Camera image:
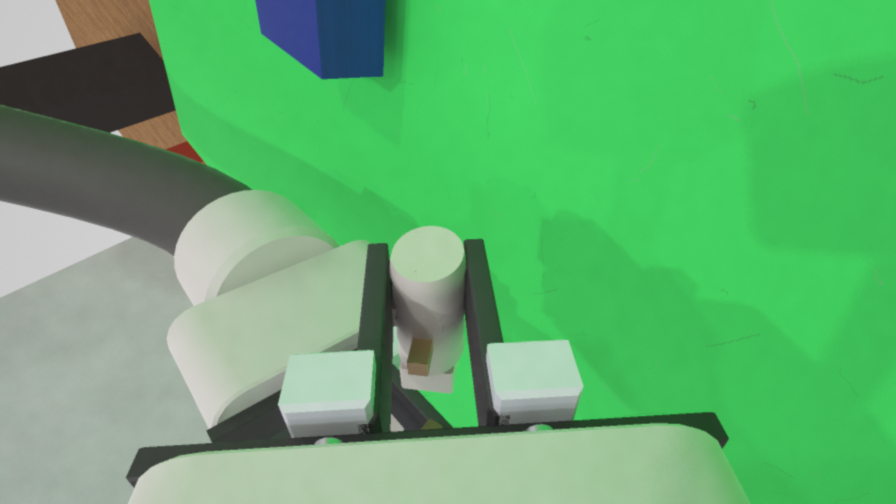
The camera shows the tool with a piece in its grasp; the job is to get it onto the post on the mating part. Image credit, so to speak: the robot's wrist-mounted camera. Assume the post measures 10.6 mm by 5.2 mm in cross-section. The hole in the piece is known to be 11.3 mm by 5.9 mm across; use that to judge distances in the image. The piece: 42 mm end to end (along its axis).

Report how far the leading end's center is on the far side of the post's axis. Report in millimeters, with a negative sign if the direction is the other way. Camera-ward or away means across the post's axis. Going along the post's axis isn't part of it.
10.3

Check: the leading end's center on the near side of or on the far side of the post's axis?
Far side

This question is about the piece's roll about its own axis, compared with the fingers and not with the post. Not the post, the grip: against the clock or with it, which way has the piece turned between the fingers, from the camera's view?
with

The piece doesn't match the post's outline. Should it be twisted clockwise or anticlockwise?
clockwise

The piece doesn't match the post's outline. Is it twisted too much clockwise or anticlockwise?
anticlockwise

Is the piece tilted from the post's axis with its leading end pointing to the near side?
No

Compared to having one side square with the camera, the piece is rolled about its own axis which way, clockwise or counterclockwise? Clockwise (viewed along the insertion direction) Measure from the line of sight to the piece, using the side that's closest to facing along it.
Clockwise

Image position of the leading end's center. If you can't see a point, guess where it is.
(432, 362)

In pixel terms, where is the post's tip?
(426, 435)

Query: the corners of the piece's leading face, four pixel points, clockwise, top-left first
(414, 334), (461, 338), (452, 394), (401, 388)

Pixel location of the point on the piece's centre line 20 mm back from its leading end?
(430, 316)

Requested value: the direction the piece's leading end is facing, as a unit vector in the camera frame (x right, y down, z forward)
[0.01, 0.77, 0.64]

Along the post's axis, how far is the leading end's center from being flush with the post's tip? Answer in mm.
20.9 mm

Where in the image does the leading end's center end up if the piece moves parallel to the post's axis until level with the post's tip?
(431, 405)
